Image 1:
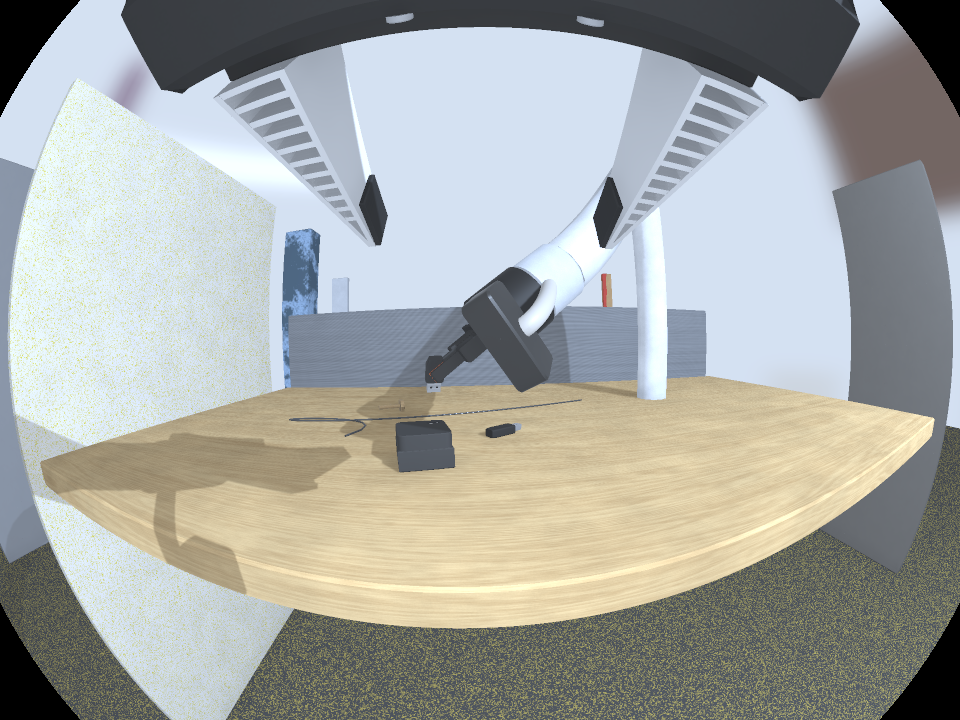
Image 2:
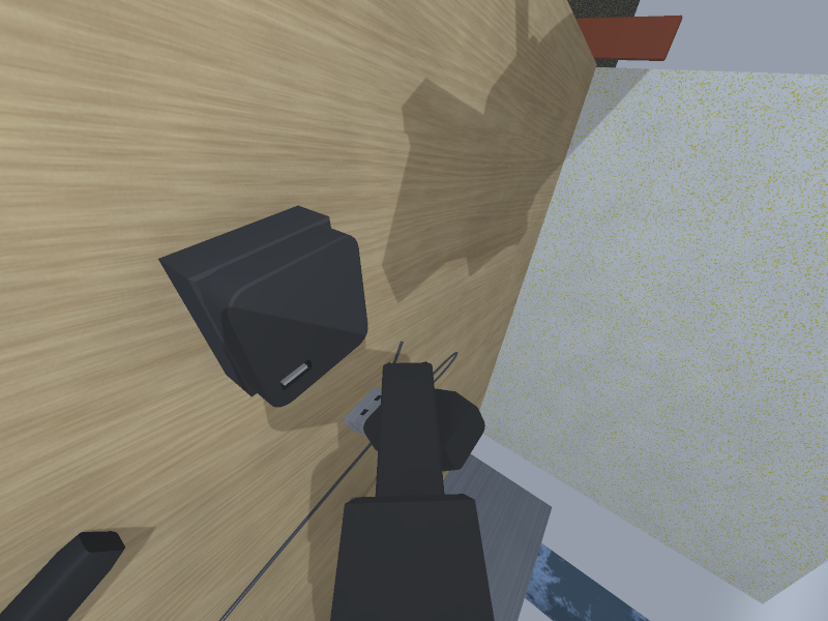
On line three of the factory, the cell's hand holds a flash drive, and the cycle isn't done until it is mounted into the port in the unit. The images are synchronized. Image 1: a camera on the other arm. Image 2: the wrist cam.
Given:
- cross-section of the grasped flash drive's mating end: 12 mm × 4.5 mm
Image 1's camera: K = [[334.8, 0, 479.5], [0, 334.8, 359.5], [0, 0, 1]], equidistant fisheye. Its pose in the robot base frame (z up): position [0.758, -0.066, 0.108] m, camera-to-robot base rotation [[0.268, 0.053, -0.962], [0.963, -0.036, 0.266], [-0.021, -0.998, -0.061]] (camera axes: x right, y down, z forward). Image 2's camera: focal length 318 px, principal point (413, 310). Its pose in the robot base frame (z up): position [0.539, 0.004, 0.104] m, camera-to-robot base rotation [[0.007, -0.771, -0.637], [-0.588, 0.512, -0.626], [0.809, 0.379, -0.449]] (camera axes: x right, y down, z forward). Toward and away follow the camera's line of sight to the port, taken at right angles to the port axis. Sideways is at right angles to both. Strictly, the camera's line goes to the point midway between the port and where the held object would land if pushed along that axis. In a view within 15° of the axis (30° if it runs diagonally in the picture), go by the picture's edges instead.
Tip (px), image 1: (433, 390)
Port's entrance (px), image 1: (433, 422)
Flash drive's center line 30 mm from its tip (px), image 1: (435, 363)
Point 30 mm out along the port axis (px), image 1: (431, 391)
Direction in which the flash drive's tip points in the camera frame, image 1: [-0.14, 0.82, 0.55]
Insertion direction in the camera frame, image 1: [0.02, 1.00, 0.06]
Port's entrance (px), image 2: (296, 374)
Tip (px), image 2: (362, 408)
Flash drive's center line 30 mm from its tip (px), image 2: (445, 430)
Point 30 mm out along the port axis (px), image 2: (362, 422)
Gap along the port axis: 31.6 mm
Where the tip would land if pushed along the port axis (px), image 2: (289, 356)
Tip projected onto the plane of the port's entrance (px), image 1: (434, 424)

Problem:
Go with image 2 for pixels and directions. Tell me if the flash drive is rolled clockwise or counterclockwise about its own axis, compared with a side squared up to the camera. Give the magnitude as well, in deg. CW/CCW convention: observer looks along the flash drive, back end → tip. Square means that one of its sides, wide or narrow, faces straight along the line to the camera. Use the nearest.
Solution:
Clockwise, 35°

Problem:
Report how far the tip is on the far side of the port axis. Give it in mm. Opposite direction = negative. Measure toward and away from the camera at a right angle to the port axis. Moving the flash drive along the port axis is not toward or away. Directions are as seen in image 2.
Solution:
-8.5

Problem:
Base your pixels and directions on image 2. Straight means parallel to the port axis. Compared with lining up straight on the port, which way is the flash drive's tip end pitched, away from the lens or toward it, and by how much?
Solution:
Away from the lens, 30°

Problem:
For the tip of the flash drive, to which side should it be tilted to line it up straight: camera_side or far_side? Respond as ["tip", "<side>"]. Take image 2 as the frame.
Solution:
["tip", "camera_side"]

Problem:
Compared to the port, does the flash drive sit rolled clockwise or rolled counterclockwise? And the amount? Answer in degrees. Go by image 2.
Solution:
0°
